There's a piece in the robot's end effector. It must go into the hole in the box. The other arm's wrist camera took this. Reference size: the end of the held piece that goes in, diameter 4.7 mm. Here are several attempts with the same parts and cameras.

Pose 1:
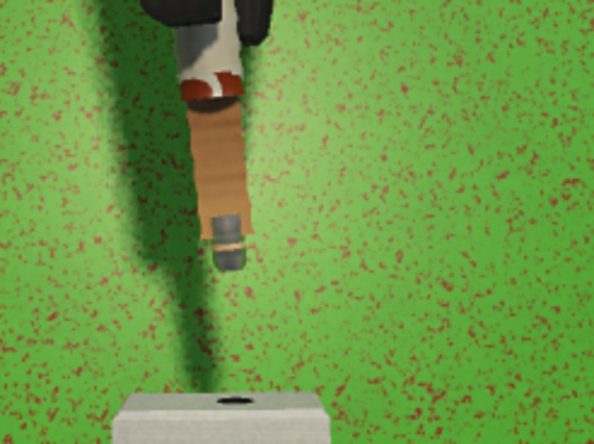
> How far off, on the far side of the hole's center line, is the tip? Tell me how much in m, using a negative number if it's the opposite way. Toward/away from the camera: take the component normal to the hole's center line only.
-0.0029

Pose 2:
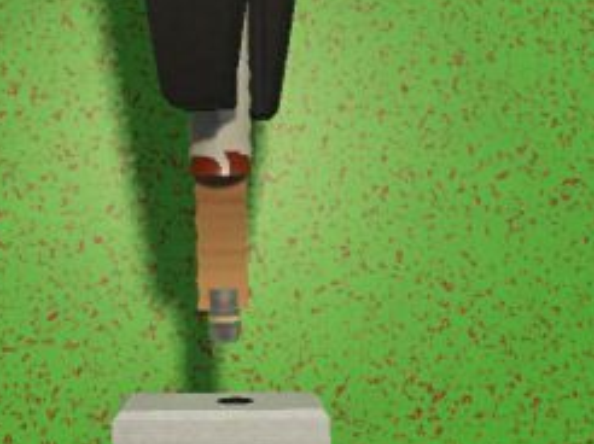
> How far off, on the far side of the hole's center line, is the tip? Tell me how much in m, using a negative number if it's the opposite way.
0.0006

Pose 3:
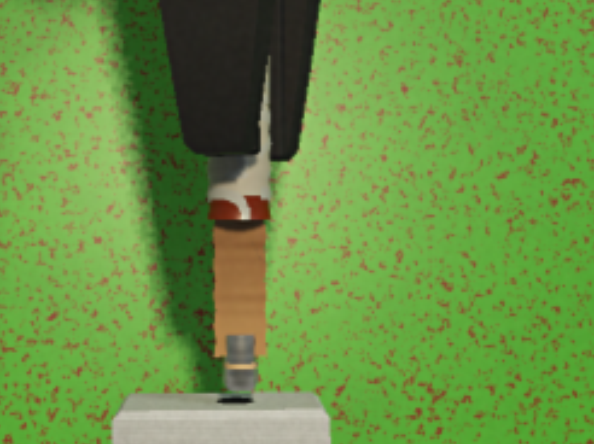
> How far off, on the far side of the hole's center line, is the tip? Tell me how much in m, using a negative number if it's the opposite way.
-0.0025

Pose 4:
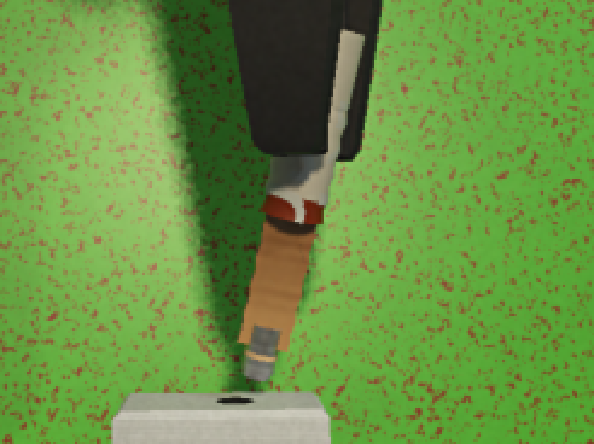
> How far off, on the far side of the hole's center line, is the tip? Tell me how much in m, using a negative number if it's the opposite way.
0.0015

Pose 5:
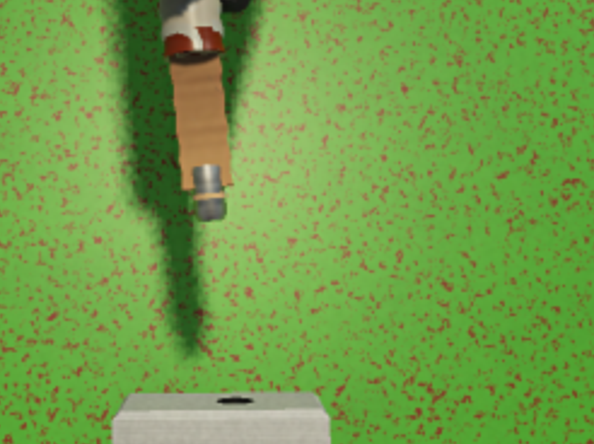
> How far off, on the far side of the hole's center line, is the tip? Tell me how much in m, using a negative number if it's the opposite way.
0.0008

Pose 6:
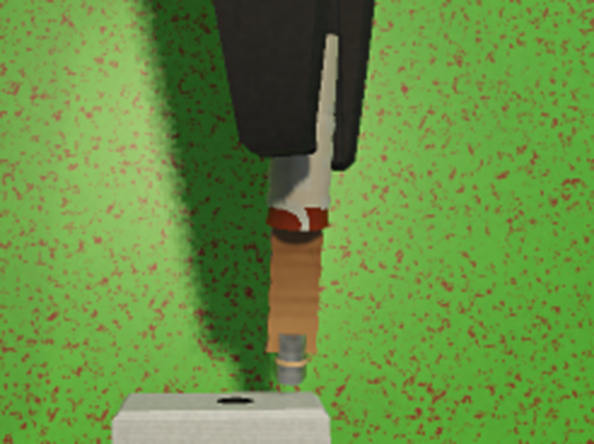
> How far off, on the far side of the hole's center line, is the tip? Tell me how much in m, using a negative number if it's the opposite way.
0.0047

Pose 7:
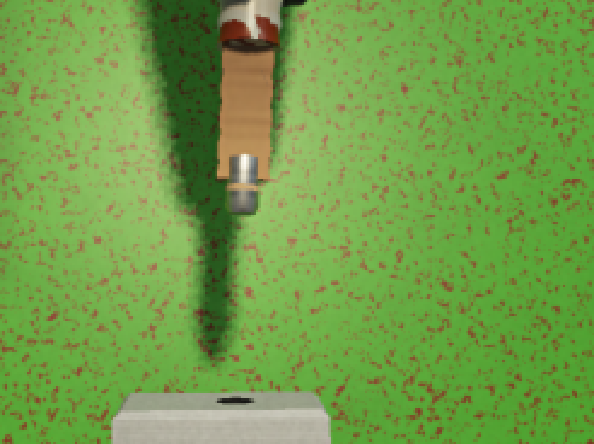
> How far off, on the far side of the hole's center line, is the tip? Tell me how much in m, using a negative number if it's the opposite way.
-0.0031

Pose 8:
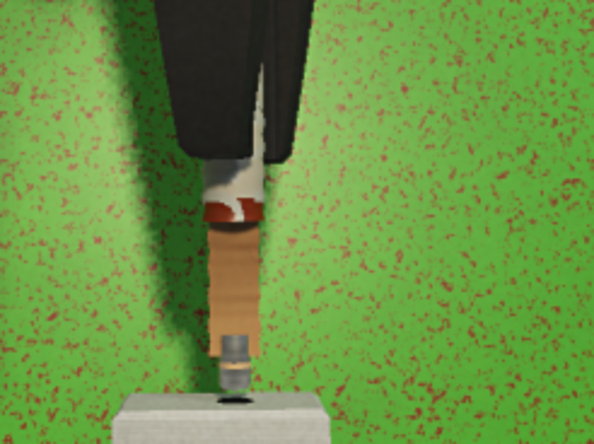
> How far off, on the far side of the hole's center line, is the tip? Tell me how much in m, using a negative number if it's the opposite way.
0.0000
